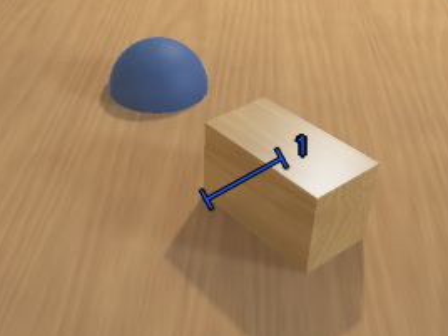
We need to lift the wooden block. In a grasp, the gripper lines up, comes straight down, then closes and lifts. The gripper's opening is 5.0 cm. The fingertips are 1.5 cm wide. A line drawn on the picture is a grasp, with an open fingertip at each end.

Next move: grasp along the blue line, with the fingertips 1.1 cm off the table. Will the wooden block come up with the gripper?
Yes
